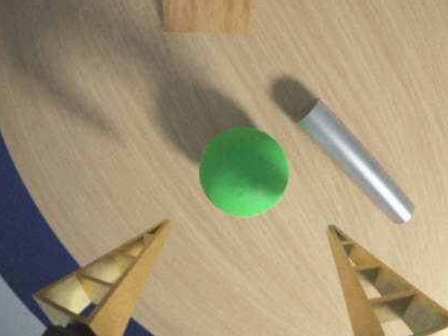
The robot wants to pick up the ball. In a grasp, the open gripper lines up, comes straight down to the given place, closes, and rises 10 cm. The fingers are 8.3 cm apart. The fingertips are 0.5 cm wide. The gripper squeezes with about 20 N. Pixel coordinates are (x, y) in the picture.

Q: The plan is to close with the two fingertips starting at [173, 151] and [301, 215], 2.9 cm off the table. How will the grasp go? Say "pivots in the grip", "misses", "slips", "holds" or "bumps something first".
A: holds
